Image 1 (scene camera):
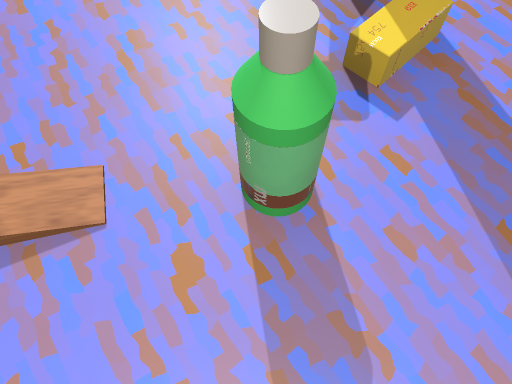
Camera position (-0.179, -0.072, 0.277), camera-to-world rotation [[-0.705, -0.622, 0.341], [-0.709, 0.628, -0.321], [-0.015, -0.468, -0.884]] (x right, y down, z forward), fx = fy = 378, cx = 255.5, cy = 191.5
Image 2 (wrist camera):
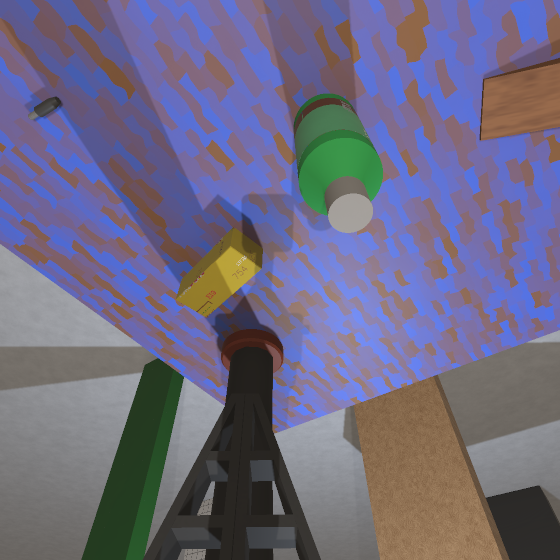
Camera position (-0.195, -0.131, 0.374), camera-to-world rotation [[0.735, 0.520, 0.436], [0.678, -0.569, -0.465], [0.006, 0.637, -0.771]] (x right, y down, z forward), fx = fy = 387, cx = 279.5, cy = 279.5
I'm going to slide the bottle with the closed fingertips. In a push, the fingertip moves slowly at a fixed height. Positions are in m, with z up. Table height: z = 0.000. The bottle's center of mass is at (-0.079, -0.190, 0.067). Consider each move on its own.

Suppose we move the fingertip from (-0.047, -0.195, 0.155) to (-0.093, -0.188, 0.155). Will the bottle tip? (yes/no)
yes

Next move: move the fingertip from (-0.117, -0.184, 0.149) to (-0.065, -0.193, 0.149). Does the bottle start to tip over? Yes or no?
Yes
